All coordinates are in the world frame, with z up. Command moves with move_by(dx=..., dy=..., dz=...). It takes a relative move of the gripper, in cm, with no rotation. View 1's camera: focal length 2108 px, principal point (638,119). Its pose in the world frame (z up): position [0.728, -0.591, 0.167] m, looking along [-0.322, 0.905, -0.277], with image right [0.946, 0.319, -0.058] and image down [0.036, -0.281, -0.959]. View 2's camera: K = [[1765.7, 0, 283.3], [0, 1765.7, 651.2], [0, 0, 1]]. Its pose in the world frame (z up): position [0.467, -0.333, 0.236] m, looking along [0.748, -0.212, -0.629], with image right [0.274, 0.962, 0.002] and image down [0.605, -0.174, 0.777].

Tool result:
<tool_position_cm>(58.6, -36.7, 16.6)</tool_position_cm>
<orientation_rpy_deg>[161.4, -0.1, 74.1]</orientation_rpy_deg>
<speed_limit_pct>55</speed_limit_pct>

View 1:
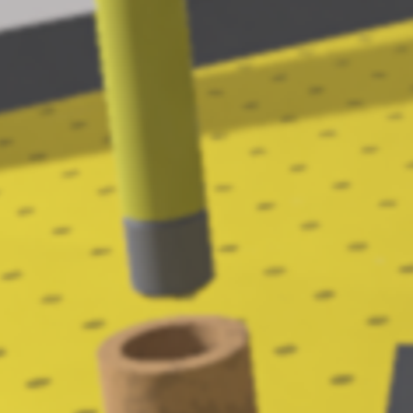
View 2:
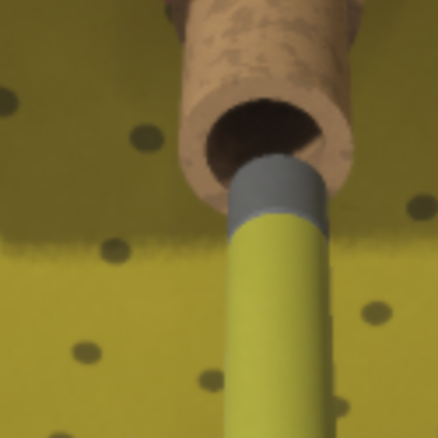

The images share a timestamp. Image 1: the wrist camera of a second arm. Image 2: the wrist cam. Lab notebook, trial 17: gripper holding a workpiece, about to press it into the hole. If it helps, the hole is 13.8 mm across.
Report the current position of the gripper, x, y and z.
(58.6, -36.7, 16.6)
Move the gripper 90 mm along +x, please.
move_by(dx=9.0, dy=0.0, dz=0.0)
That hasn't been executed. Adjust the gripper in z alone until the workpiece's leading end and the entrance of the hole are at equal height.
move_by(dx=0.0, dy=0.0, dz=-0.7)
